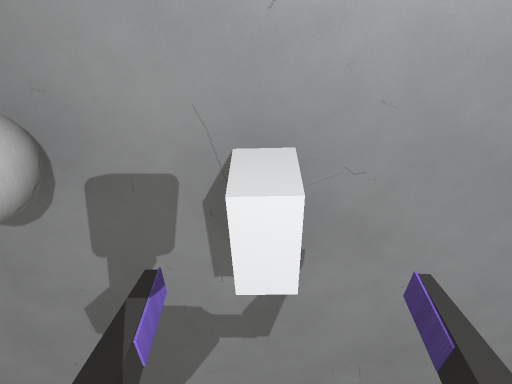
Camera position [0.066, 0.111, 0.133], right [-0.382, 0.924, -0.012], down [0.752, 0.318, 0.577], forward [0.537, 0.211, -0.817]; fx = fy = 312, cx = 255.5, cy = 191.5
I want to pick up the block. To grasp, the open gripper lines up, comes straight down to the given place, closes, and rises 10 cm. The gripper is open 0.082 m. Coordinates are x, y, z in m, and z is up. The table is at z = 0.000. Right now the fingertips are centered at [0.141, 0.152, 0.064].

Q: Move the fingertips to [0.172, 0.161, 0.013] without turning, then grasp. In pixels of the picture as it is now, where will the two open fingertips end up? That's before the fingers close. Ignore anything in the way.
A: [192, 241] and [347, 244]

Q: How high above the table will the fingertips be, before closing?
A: 0.013 m

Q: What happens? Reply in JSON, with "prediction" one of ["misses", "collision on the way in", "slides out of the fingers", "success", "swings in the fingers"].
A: {"prediction": "success"}

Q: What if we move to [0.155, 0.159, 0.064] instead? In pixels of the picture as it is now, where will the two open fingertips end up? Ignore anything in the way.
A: [173, 307] and [398, 311]

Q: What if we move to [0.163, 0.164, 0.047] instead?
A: [191, 284] and [383, 287]
